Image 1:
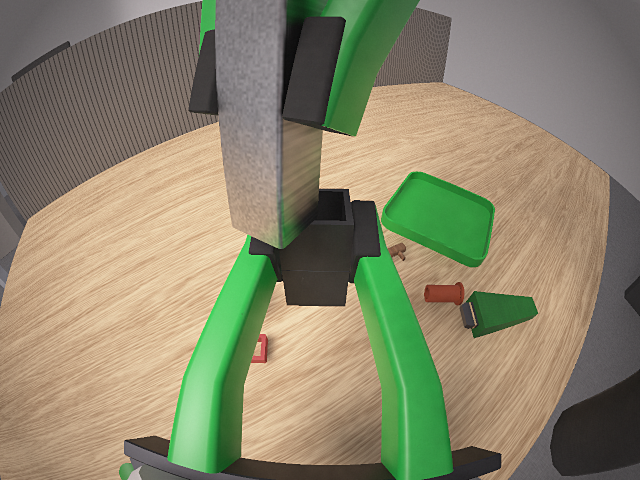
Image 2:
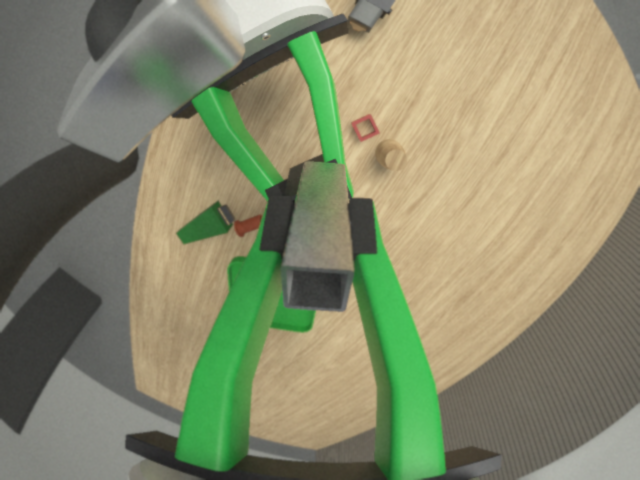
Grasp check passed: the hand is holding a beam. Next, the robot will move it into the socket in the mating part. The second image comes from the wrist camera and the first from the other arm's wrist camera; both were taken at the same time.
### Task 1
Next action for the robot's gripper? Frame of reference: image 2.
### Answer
Tilt the beam's back end 3.3 deg right, pivoting on its tip. Turn it 28.1 deg counterclockwise, as seen from its back end. Shift the beam 5 mm left and 19 mm away from the camera. Then push it straight in.
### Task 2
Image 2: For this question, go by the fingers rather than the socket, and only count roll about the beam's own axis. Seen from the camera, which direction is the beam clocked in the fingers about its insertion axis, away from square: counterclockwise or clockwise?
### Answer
clockwise
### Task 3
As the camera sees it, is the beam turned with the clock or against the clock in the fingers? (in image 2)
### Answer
with
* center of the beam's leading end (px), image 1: (275, 220)
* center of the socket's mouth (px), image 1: (316, 204)
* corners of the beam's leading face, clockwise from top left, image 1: (230, 226), (269, 198), (318, 215), (282, 250)
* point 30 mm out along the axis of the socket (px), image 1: (315, 122)
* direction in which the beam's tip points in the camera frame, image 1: [-0.06, 0.78, 0.63]
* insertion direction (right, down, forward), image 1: [0.00, 0.78, 0.62]
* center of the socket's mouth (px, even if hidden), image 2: (314, 209)
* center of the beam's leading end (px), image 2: (323, 180)
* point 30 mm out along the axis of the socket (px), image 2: (314, 245)
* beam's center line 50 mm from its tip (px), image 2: (318, 248)
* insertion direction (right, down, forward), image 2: [-0.01, -0.63, 0.77]
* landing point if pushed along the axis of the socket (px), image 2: (323, 178)
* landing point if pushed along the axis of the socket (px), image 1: (276, 228)
